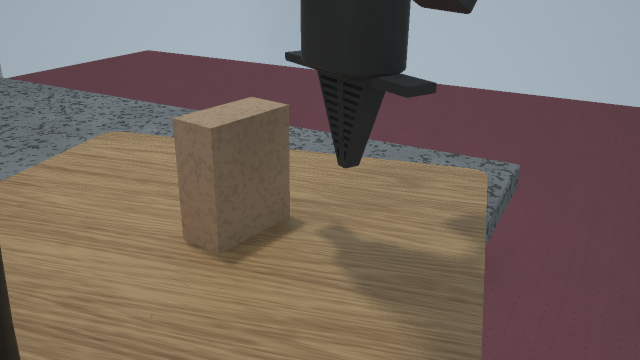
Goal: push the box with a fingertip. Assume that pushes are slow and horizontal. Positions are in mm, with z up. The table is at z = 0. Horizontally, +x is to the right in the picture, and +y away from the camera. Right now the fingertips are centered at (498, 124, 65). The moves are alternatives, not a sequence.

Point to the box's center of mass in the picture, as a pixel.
(236, 171)

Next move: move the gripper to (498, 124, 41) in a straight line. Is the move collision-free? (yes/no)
yes

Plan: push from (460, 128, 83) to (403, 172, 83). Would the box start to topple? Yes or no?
Yes
